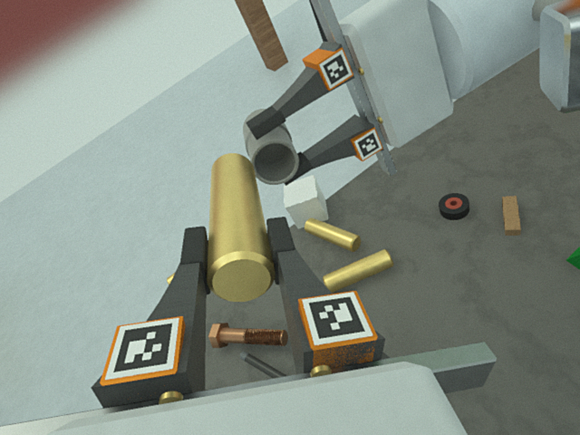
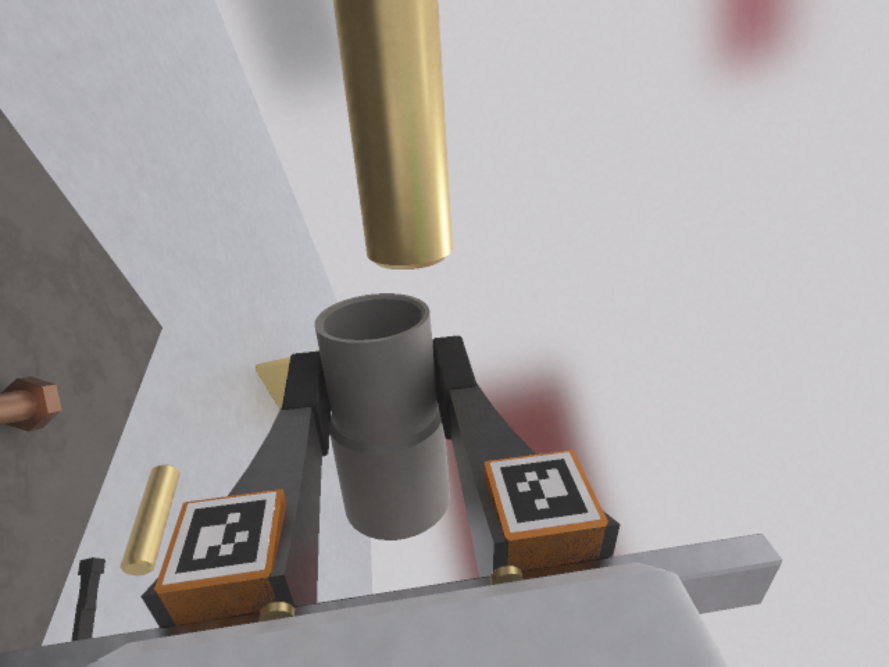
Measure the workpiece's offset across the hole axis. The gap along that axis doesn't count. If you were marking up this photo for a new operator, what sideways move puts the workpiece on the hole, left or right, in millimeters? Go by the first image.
Right, 26 mm
